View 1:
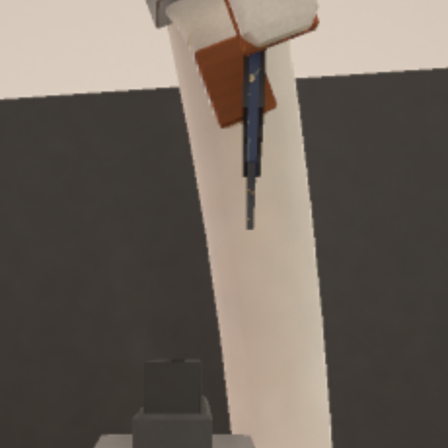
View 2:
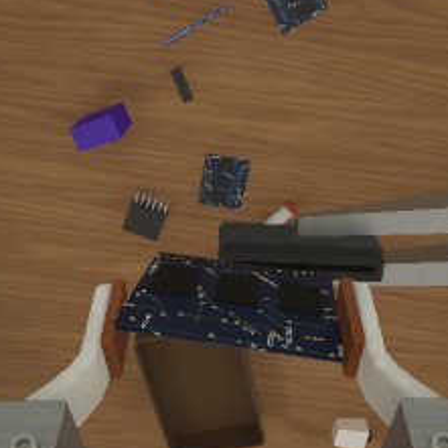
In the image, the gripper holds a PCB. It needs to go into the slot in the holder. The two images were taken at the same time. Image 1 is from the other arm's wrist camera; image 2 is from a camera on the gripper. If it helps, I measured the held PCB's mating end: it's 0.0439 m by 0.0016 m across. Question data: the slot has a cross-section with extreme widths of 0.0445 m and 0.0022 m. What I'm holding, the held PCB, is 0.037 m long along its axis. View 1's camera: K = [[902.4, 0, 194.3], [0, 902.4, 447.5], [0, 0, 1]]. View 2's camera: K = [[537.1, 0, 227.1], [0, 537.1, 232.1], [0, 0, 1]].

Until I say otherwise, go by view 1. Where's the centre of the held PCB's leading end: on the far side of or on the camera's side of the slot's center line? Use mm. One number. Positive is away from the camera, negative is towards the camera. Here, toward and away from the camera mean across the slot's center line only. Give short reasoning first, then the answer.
View 1: leading end at [250, 200], slot at [175, 360]
View 2: leading end at [243, 265], slot at [303, 267]
Let g be the gap along the axis, d the offset away from view 1's camera, and s the offset to the right in view 1
s ≈ 12.8 mm
In view 1 it looks 29.1 mm out along the axis: 1.0 g + 0.01 d = 29.1
In view 2 it looks -14.2 mm across the axis (right is positive): -0.93 d + 0.37 s = -14.2
Solving: g = 28.9 mm, d = 20.4 mm
Answer: 20.4

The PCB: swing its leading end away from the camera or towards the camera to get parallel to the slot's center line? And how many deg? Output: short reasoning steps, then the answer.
If it were straight, the PCB would be seen about 99° from end-on
It's seen about 106° from end-on
Its tail end leans 106 - 99 = 7° away from the camera, so its leading end points towards the camera
Answer: Away, 7 degrees

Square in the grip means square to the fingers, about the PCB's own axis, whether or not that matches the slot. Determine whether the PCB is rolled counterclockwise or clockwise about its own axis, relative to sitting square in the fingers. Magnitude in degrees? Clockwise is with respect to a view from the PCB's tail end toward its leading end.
Clockwise, 6 degrees

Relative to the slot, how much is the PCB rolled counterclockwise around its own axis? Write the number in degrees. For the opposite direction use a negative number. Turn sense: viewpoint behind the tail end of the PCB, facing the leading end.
-3

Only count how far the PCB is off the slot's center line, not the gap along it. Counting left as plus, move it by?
12.8 mm

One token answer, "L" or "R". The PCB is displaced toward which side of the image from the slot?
R

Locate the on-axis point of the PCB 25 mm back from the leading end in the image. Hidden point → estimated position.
[255, 63]

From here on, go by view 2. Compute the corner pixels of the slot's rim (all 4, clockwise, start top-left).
[232, 261], [374, 267], [373, 273], [231, 268]

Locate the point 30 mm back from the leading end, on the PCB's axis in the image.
[230, 323]

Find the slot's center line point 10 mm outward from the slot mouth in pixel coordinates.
[307, 282]

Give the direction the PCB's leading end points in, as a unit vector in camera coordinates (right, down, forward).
[0.11, -0.33, 0.94]

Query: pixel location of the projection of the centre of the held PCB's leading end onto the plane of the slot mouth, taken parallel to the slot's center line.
[241, 225]

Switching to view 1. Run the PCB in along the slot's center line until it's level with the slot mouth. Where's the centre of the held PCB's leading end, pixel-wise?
[249, 359]

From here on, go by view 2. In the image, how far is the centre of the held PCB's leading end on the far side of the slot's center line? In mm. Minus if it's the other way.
-17.8

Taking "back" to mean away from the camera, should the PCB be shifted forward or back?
back
